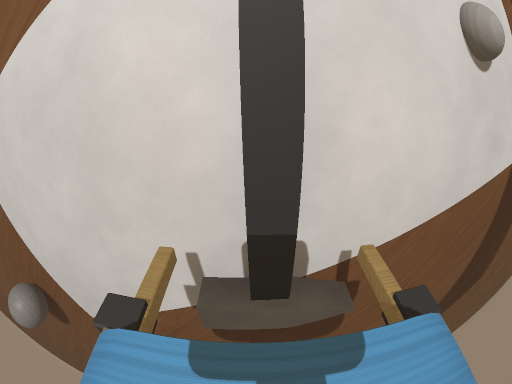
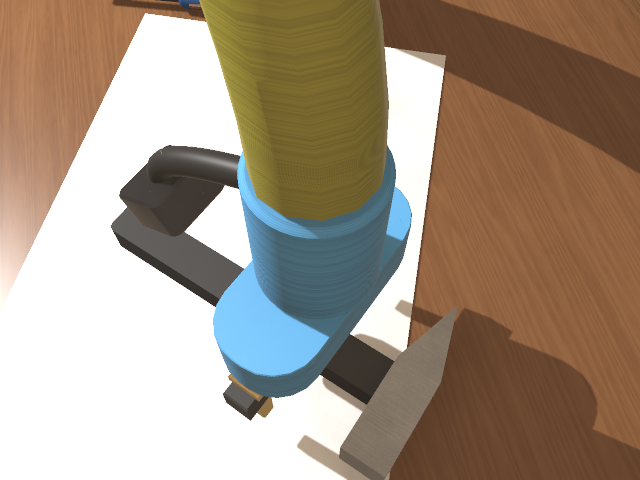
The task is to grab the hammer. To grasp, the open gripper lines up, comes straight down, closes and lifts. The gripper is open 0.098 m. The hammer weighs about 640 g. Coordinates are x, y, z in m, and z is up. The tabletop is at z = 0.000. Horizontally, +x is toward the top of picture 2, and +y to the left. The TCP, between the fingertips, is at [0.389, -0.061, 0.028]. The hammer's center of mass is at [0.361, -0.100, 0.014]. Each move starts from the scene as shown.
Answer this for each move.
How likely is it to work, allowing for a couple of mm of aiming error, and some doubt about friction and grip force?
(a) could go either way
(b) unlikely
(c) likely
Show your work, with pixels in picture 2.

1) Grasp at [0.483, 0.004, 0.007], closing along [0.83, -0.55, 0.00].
Open fingertips: [180, 272] and [265, 174]
Their height above the table: 0.007 m
Way in: a finger hits the hammer at [179, 267].
Answer: b

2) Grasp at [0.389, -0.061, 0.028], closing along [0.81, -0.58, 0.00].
Open fingertips: [267, 401] and [362, 277]
Their height above the table: 0.028 m
Way in: clear.
Between the pads: nothing. They close 0.006 m short of it.
Answer: b
